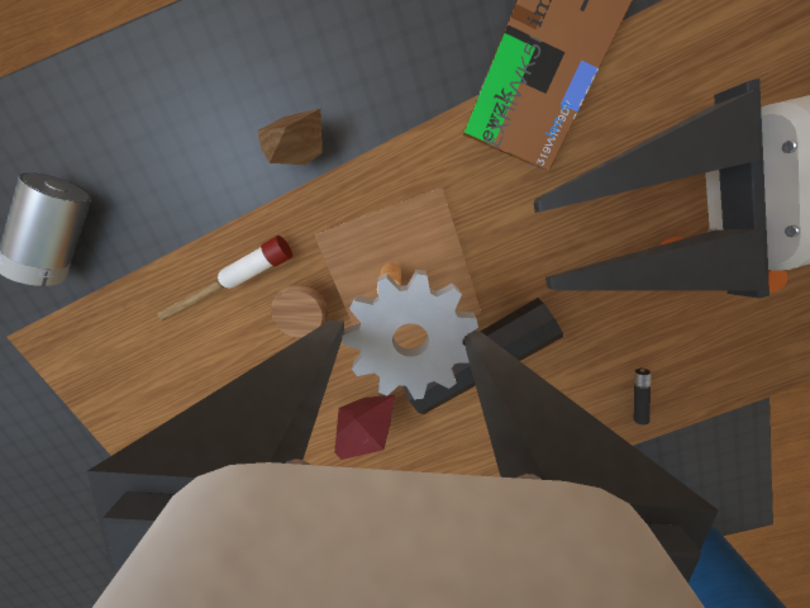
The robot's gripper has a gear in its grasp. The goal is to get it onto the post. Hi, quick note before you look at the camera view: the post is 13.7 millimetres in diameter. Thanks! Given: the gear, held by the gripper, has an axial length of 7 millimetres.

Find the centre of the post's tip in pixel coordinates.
[388, 289]
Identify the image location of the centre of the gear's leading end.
[410, 333]
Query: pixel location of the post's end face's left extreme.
[376, 289]
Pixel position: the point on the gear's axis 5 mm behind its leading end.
[410, 338]
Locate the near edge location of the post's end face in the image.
[389, 278]
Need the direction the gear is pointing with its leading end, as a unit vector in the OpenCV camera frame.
[0.00, -0.32, 0.95]
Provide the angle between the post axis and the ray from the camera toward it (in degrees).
17°
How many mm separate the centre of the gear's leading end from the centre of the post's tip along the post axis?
Can't tell exactly from this far: probably 56 to 79 mm. A closer look would settle it.
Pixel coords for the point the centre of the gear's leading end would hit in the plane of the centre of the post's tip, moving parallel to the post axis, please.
[408, 288]
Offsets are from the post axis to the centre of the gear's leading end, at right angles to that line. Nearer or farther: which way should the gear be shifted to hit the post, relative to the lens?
Farther
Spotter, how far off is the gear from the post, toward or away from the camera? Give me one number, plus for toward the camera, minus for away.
+1.2 mm
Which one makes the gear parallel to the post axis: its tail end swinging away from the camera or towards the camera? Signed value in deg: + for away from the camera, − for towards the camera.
0
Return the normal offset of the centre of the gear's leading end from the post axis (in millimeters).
11.8 mm
